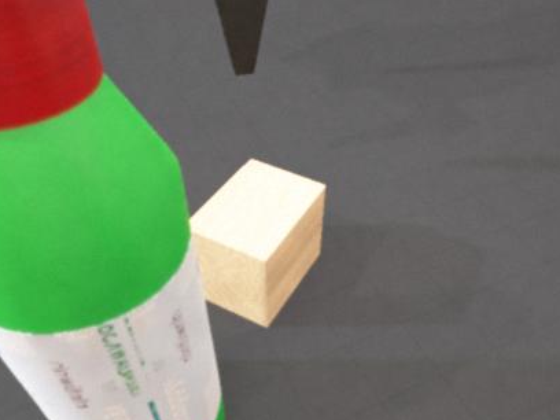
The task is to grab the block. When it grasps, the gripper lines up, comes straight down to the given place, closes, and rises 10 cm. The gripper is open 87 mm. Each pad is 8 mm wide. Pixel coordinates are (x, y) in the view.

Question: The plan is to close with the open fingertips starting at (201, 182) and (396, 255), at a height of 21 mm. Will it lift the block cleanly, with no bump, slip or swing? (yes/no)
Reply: yes
